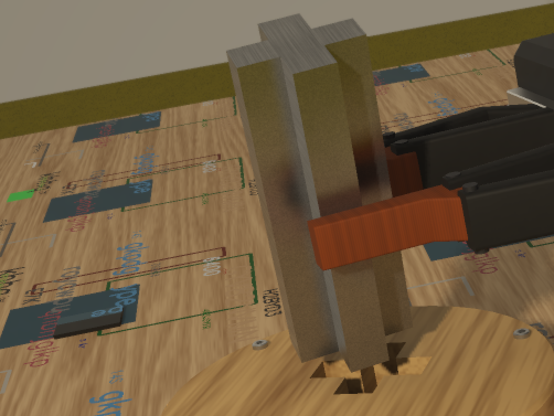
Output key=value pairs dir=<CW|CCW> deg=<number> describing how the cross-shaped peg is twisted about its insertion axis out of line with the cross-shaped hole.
dir=CCW deg=34
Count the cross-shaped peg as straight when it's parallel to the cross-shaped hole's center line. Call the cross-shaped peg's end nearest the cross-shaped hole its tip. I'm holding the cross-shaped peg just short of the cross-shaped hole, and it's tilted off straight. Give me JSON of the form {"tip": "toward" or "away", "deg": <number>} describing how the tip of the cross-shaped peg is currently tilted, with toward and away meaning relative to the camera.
{"tip": "away", "deg": 14}
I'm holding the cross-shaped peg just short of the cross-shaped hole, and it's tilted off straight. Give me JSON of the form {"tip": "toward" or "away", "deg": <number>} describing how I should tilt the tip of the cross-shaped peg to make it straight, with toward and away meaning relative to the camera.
{"tip": "toward", "deg": 14}
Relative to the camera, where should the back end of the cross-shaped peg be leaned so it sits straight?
Away from the camera
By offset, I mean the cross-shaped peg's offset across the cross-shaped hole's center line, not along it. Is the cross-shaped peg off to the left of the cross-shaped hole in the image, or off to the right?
It's off to the left.
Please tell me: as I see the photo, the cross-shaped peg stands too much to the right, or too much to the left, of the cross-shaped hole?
Too much to the left
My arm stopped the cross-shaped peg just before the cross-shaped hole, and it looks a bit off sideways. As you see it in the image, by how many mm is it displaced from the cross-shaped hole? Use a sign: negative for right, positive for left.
+4 mm
